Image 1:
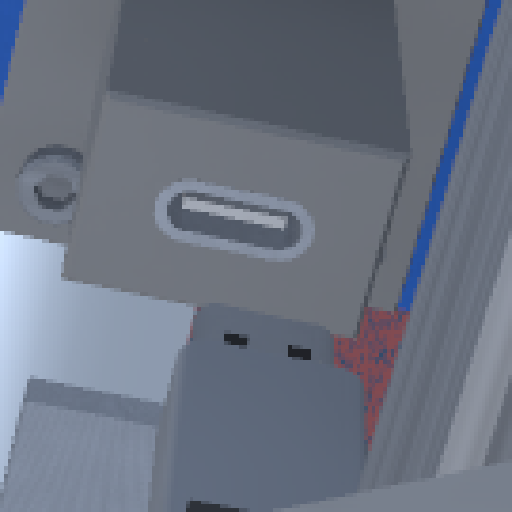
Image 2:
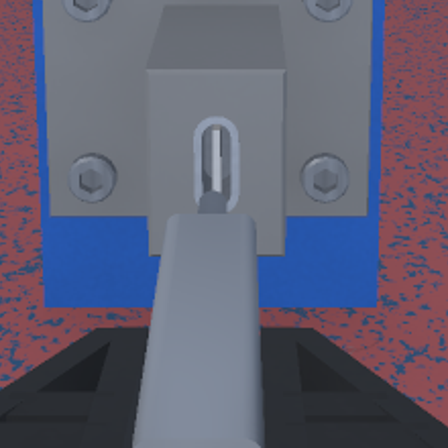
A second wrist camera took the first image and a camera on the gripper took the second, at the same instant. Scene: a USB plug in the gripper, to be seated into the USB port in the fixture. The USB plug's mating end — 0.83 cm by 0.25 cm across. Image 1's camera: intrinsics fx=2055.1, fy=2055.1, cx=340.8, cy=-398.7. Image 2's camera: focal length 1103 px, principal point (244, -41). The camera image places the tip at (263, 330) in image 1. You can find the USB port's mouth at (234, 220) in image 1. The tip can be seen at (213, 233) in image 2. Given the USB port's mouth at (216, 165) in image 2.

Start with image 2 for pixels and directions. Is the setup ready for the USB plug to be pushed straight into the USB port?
No. Shift the USB plug 2.1 mm towards the camera. Then push it straight in.
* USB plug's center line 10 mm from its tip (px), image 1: (259, 442)
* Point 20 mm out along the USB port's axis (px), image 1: (224, 427)
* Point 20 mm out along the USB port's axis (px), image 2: (210, 260)
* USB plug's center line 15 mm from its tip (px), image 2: (208, 318)
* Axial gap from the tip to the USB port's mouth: 10.7 mm
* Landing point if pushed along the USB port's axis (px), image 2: (216, 185)
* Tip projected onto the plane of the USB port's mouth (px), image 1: (266, 227)
